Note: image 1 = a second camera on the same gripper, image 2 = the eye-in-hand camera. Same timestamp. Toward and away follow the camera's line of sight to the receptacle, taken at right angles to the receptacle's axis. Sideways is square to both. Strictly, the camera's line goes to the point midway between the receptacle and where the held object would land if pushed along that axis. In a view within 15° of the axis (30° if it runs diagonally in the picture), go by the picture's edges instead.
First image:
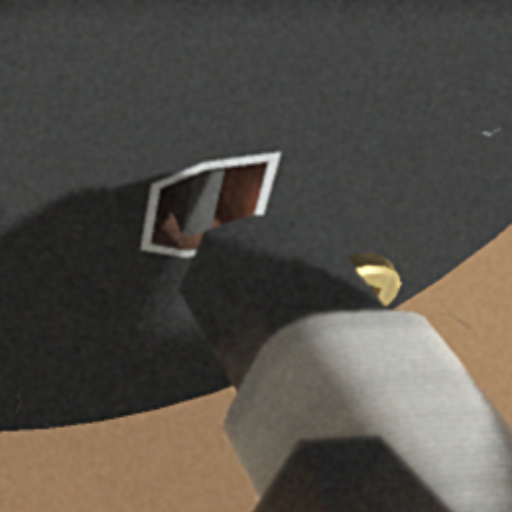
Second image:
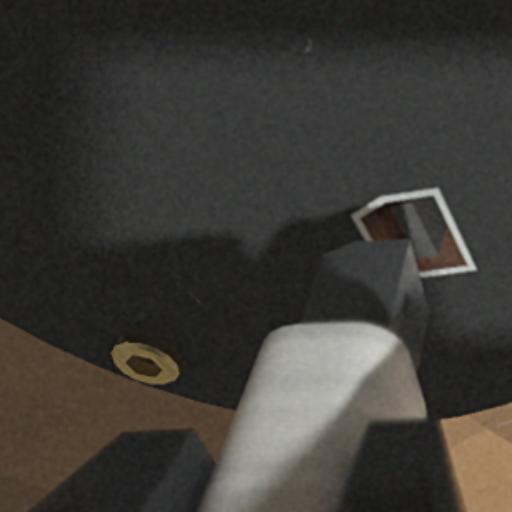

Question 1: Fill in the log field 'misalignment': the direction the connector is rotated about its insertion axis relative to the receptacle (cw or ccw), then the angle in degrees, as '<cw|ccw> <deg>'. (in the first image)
cw 11

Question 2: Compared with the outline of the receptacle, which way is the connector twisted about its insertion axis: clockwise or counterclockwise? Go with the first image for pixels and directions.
It's twisted clockwise.

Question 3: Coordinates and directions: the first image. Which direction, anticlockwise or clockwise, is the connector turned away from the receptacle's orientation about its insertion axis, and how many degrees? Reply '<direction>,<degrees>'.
clockwise,11

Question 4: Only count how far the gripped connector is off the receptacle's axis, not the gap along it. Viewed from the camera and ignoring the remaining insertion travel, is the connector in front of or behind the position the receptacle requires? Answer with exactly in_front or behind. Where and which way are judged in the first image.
in_front

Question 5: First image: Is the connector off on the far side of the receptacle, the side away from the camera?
No

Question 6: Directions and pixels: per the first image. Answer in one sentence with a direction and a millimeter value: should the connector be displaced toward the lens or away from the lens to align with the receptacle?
It should be displaced 2.3 mm away from the lens.

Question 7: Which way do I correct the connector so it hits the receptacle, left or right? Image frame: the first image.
left

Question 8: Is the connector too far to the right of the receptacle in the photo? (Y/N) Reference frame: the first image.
Y

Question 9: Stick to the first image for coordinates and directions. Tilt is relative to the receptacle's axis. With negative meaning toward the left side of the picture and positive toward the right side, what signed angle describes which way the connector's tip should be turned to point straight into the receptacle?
+5°

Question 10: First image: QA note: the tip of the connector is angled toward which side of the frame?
Left
